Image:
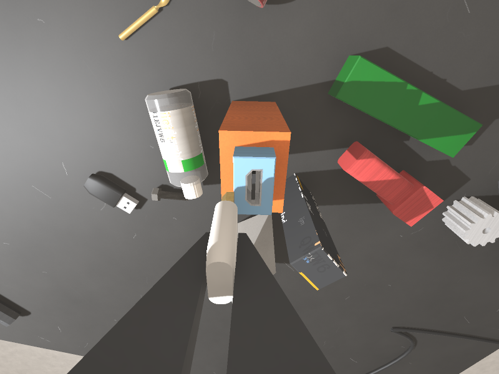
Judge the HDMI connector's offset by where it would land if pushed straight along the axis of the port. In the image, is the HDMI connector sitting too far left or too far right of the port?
Left
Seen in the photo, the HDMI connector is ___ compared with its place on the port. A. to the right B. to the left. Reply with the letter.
B
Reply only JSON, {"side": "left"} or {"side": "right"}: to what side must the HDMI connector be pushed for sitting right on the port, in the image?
{"side": "right"}
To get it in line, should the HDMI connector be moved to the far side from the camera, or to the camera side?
To the camera side, 8 mm.
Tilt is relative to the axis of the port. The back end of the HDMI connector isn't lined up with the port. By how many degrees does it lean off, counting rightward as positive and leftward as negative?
+2°
